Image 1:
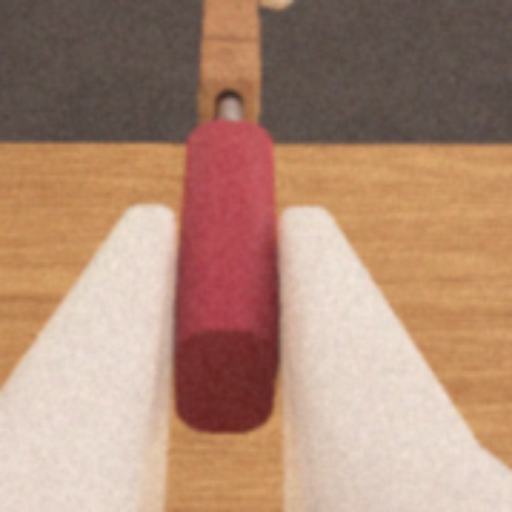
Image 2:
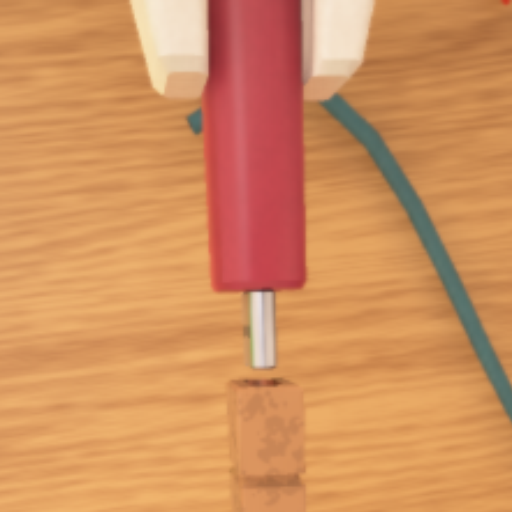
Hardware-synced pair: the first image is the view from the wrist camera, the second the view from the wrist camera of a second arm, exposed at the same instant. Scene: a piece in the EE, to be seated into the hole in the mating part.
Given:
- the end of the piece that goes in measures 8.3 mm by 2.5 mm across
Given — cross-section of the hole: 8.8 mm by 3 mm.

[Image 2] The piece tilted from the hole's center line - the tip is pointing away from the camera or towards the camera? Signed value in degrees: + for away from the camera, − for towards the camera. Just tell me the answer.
0

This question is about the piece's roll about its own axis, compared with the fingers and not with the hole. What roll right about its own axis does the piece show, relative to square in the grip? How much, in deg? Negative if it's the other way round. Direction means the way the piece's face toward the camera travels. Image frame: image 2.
-2

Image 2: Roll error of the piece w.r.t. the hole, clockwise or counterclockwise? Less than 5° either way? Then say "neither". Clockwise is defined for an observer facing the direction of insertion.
neither

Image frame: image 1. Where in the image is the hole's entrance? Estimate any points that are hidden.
(227,126)

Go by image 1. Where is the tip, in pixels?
(229,132)

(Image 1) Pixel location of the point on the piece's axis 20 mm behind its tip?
(227,247)

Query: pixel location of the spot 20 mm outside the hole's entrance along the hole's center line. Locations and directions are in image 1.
(225,239)

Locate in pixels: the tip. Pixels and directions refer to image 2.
(260,367)

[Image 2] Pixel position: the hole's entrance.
(262,382)

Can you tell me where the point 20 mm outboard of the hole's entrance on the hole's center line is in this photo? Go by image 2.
(254,154)

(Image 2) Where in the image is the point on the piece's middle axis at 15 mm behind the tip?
(254,197)

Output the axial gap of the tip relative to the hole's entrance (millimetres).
1

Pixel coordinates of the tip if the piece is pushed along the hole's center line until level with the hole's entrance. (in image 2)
(260,382)

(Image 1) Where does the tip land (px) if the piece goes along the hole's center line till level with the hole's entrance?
(229,125)

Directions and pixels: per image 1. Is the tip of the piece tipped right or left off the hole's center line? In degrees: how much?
0°
